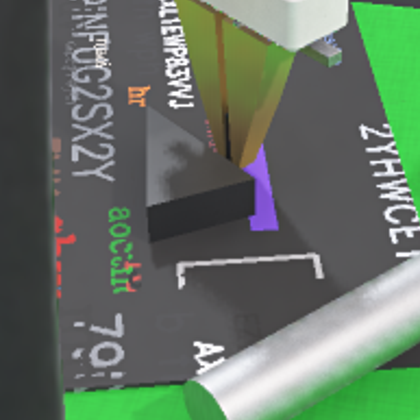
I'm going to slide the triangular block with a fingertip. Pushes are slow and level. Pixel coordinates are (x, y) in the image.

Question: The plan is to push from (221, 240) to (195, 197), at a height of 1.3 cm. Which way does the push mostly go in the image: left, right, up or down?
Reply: up

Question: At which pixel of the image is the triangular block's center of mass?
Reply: (183, 180)

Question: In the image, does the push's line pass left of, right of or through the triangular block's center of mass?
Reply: Through it

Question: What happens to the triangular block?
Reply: It slides along with almost no turn.
